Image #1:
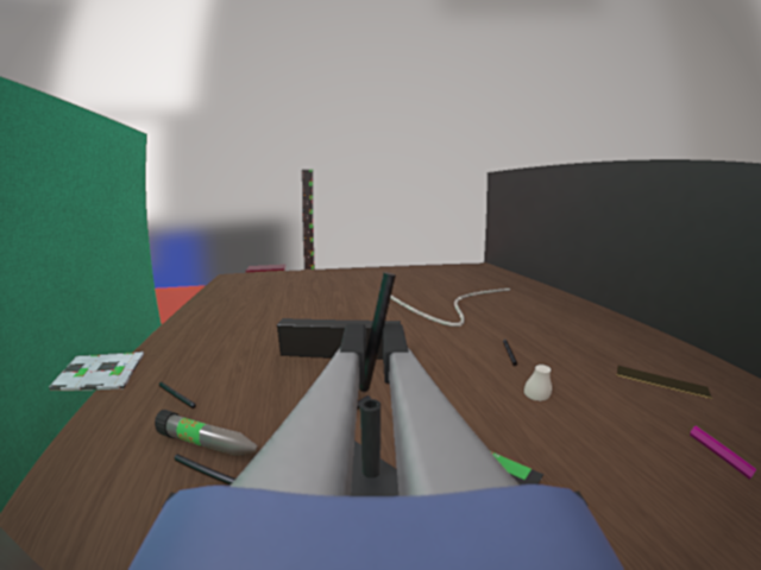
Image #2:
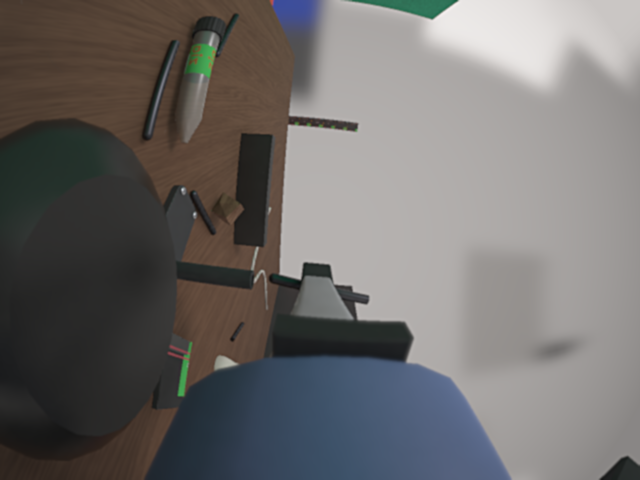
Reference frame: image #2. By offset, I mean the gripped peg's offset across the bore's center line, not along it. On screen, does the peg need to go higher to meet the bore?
No

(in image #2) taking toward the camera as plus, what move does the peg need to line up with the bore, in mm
-3 mm

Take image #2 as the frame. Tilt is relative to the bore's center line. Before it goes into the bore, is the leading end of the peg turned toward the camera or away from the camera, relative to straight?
toward

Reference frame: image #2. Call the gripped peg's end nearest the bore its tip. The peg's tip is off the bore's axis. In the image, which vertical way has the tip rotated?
Up

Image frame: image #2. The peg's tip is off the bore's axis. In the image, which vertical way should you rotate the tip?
Down

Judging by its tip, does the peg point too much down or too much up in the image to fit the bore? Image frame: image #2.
up
